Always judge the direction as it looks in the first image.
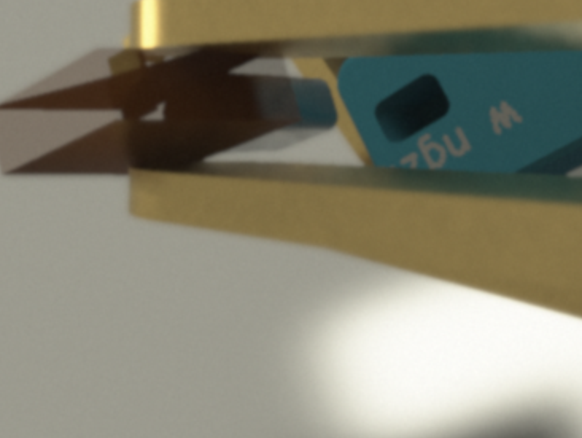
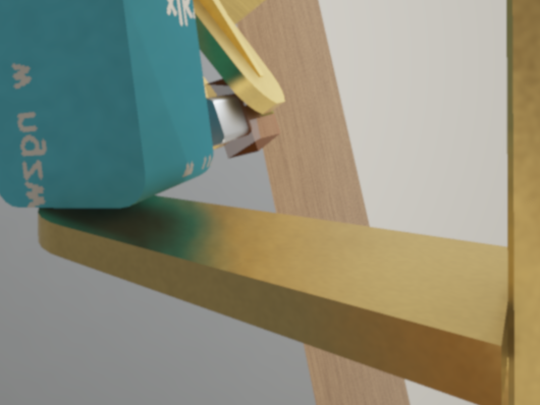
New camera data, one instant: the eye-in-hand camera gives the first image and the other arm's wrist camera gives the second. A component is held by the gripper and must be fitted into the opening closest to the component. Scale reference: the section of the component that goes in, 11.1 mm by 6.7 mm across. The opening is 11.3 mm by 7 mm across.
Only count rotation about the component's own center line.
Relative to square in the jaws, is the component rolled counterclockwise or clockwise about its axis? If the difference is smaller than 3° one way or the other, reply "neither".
Counterclockwise
